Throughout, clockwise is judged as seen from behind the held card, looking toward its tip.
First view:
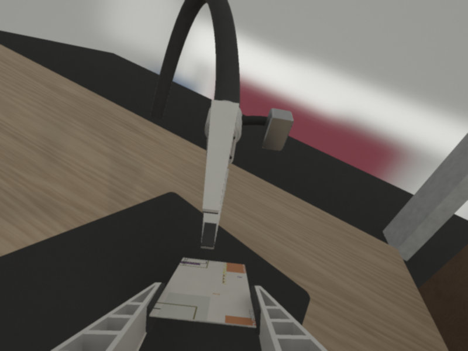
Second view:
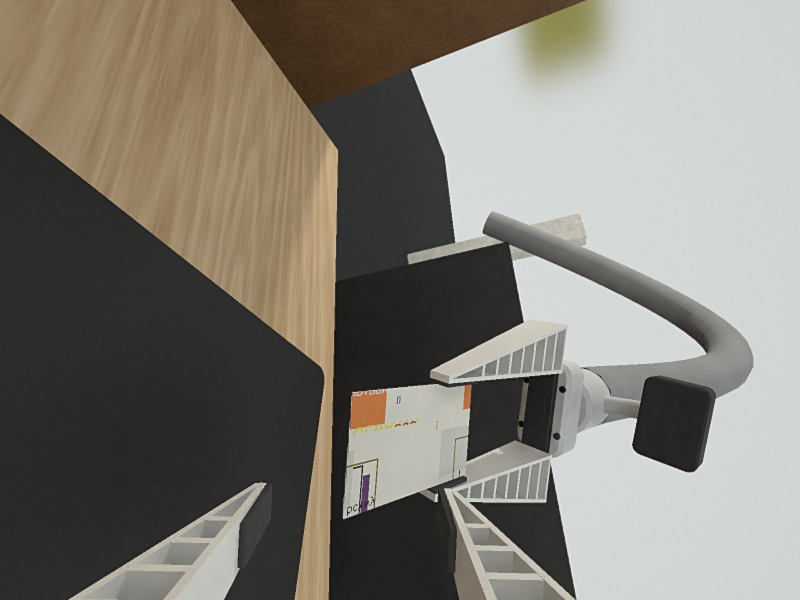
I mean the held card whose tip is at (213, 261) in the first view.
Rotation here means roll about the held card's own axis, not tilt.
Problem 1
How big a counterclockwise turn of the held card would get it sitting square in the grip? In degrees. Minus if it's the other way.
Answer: 4
